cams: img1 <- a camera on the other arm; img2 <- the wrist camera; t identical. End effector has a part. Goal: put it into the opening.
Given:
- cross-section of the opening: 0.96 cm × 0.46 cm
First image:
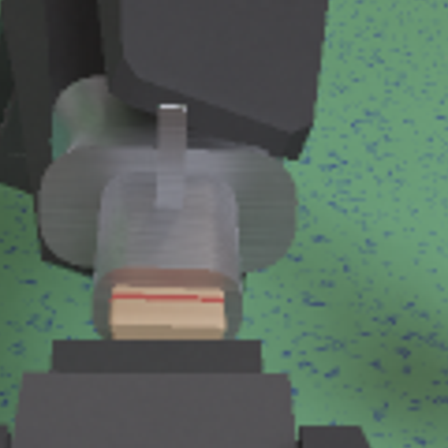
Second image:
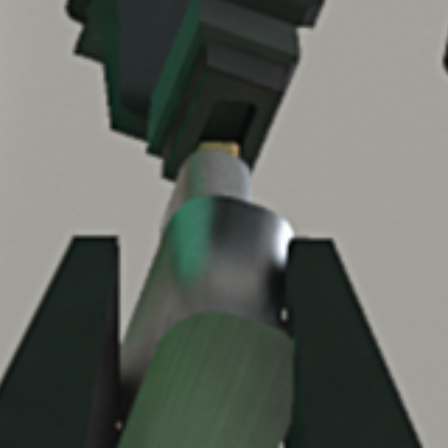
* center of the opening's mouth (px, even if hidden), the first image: (156, 397)
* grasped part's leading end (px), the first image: (166, 346)
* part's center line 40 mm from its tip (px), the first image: (169, 143)
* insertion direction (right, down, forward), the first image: [0.00, 0.21, -0.98]
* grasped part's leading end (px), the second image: (205, 176)
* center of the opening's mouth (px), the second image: (222, 137)
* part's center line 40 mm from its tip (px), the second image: (199, 430)
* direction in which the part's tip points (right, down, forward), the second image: [-0.02, -0.25, 0.97]
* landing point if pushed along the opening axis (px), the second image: (207, 126)
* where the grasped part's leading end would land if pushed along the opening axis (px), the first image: (165, 424)
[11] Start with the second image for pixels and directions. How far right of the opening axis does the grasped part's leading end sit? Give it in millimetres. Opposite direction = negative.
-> -2
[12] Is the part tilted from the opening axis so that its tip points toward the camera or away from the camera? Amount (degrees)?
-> 0.0°
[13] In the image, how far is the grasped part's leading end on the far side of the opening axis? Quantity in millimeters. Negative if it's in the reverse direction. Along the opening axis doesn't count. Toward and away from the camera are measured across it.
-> -1
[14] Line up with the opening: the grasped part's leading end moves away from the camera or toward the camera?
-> away
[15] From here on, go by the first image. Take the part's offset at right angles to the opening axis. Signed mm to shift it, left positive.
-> 1 mm
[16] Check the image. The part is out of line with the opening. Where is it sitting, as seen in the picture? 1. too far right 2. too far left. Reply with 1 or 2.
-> 1
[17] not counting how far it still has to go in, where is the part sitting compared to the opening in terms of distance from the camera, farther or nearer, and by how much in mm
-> farther, 2 mm
